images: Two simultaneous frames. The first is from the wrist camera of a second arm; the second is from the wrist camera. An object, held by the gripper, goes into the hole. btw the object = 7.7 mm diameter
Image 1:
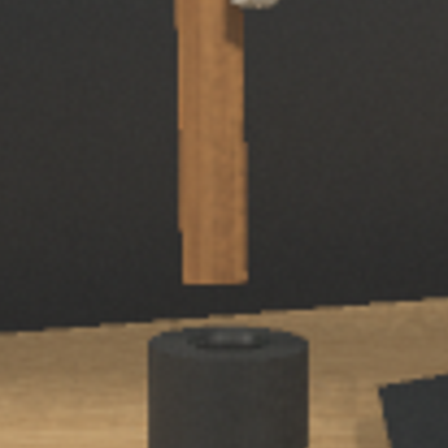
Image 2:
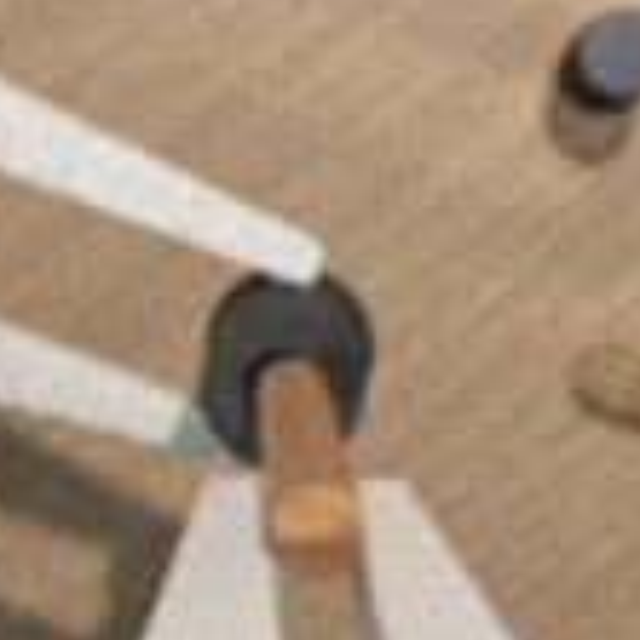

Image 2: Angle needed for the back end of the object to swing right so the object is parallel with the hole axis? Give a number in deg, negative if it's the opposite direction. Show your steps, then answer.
Tip at [291, 392]
50 mm back along its center line: [315, 512]
If it were straight, that would be at [273, 511]
The difference has a component of 41.4 px right
At about 12.09 px/mm, that's 41.4 / 12.09 = 3.4 mm
Its back end leans asin(3.4 / 50) = 4° that way, so its tip points left
=> -4

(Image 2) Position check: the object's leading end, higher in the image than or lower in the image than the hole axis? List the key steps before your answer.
Tip at [291, 392], hole at [281, 390]
Gap along the axis ≈ 7.4 mm
Pushed straight in, it lands at [293, 380]
Its miss has a component of 10.7 px toward the top of the picture
Scale that way ≈ 8.51 px/mm
Offset = 10.7 / 8.51 = 1.3 mm
=> higher

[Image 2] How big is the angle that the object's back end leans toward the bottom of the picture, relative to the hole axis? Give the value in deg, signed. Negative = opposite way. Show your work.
Tip at [291, 392]
50 mm back along its center line: [315, 512]
If it were straight, that would be at [273, 511]
The difference has a component of 0.8 px toward the bottom of the picture
At about 11.79 px/mm, that's 0.8 / 11.79 = 0.1 mm
Its back end leans asin(0.1 / 50) = 0° that way
=> 0

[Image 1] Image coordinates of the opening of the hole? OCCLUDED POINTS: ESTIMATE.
[228, 342]

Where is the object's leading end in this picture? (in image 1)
[214, 281]

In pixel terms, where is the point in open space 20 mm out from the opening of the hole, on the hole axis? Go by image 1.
[230, 178]

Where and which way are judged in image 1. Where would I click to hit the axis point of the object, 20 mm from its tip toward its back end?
[211, 115]

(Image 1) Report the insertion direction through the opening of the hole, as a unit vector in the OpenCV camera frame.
[0.00, 0.99, 0.16]

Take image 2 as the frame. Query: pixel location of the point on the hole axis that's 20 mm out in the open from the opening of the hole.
[274, 428]

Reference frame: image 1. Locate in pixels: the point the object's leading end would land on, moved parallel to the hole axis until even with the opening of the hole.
[214, 340]
